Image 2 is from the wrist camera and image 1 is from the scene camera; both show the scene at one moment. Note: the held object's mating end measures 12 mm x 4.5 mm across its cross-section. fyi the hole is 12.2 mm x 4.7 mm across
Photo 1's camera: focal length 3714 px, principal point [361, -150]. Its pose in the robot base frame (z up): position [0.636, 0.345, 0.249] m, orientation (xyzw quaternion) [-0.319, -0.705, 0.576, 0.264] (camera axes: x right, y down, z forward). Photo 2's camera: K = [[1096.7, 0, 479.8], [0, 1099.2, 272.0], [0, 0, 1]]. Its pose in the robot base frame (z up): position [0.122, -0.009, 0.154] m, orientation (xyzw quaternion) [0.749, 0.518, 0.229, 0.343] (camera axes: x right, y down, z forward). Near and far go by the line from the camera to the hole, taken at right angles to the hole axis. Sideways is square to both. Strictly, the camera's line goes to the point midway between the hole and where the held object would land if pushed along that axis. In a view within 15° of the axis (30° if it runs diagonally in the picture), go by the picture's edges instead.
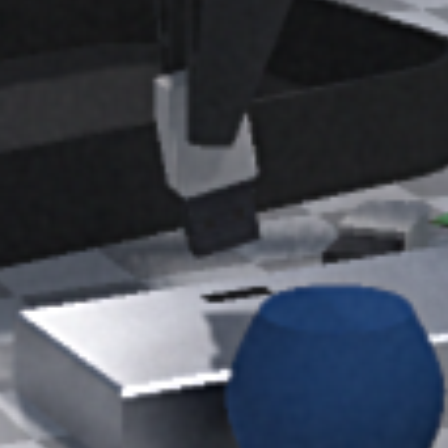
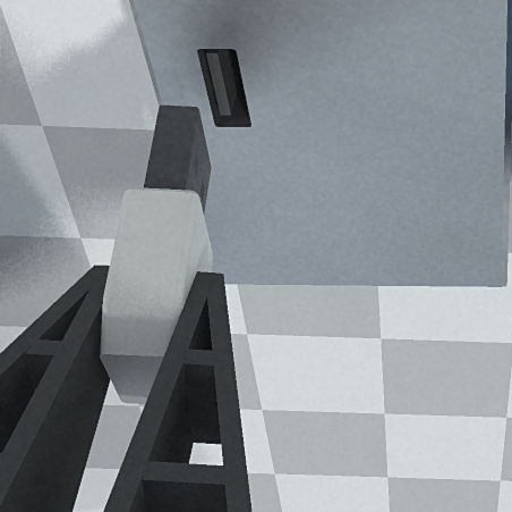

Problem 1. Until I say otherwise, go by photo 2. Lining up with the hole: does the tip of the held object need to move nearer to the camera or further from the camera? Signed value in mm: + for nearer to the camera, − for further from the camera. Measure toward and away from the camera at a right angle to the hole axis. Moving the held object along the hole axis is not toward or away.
2

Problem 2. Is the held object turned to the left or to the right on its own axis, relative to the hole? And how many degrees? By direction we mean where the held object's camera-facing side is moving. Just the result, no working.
5° right

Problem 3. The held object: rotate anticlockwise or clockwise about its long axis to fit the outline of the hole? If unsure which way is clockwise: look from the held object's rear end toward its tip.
anticlockwise

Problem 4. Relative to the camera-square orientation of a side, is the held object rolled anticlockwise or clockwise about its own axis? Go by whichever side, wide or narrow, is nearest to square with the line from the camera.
anticlockwise

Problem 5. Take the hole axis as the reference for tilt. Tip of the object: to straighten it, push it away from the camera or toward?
Away

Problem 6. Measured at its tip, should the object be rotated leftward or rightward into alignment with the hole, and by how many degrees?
Rightward, 5°
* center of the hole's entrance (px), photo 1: [237, 294]
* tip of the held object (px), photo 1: [225, 245]
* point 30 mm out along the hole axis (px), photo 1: [237, 125]
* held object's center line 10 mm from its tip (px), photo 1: [215, 192]
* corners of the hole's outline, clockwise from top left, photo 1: [199, 295], [263, 285], [275, 293], [211, 303]
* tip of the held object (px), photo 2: [186, 136]
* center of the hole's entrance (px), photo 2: [225, 89]
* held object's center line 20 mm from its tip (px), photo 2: [161, 283]
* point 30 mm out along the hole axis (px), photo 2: [177, 273]
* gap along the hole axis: 8 mm
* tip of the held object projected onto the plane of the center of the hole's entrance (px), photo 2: [198, 93]
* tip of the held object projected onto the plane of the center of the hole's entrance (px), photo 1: [225, 289]
